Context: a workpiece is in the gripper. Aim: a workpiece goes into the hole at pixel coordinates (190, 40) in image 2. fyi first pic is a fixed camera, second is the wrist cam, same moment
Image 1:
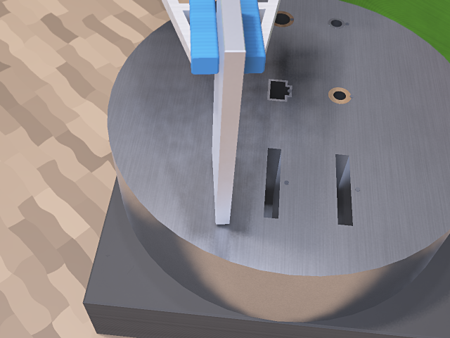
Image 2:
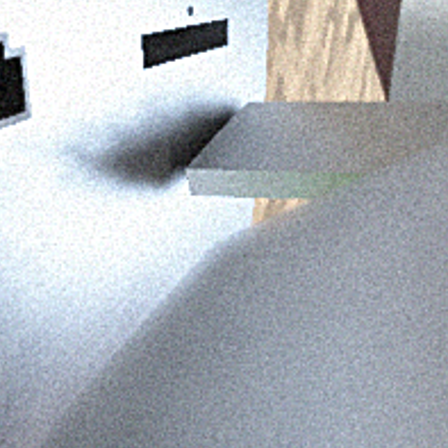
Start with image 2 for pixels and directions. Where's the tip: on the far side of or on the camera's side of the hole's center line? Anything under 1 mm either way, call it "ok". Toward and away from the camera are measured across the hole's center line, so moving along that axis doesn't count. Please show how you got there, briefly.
Image 2: tip at (220, 143), hole at (190, 40)
Image 1: tip at (220, 186), hole at (272, 181)
Let g be the gap along the axis, d the offset away from image 2's camera, and s the offset downward in image 2
s ≈ 20.6 mm
In image 2 it looks 6.1 mm out along the axis: 0.88 g + 0.47 d - 0.04 s = 6.1
In image 1 it looks -5.7 mm out along the axis: 0.59 g - 0.8 d + 0.08 s = -5.7
Solving: g = 2.1 mm, d = 10.8 mm
Answer: far side
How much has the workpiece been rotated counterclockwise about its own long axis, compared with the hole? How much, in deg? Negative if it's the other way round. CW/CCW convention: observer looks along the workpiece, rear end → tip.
9
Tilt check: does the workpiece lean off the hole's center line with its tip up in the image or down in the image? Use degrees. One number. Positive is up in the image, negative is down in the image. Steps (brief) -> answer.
Tip at (220, 143)
30 mm back along its center line: (359, 145)
If it were straight, that would be at (357, 149)
The difference has a component of 3.6 px up in the image
At about 5.01 px/mm, that's 3.6 / 5.01 = 0.7 mm
Its rear end leans asin(0.7 / 30) = 1° that way, so its tip points down in the image
Answer: -1
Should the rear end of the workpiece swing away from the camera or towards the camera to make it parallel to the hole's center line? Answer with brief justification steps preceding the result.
Tip at (220, 143)
30 mm back along its center line: (359, 145)
If it were straight, that would be at (357, 149)
The difference has a component of 1.6 px away from the camera
At about 1.19 px/mm, that's 1.6 / 1.19 = 1.3 mm
Its rear end leans asin(1.3 / 30) = 2° that way, so its tip points towards the camera
Answer: towards
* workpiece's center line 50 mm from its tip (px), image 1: (224, 109)
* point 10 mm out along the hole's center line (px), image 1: (275, 167)
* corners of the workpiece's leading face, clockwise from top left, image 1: (212, 151), (224, 151), (229, 224), (215, 224)
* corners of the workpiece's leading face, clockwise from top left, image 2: (246, 101), (249, 123), (189, 195), (184, 168)
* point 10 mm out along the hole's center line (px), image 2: (235, 40)
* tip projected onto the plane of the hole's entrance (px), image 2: (211, 143)
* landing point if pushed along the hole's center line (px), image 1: (220, 189)
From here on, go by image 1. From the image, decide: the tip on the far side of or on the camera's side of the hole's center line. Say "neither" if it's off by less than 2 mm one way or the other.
camera's side
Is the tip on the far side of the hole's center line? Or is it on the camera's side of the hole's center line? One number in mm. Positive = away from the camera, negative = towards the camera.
-6.9
